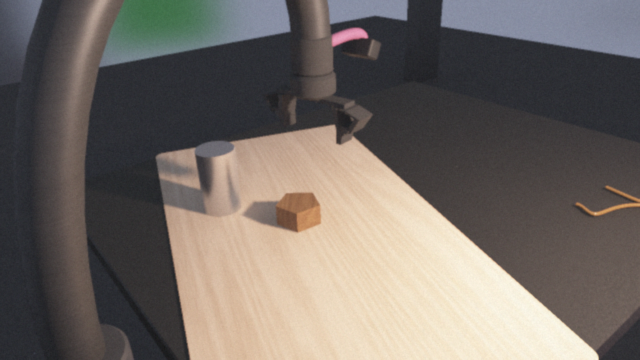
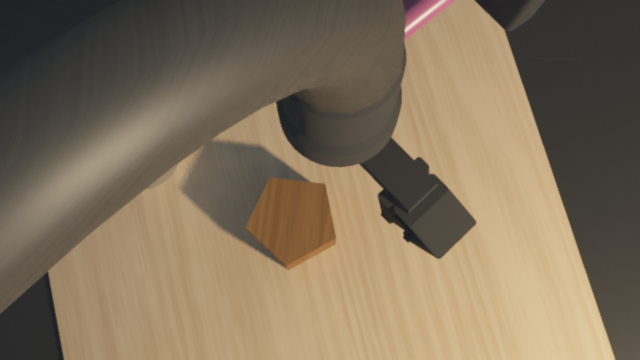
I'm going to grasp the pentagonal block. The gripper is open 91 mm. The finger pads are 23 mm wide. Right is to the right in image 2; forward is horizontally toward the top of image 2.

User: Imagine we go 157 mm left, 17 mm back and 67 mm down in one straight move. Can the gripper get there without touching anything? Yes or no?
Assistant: No
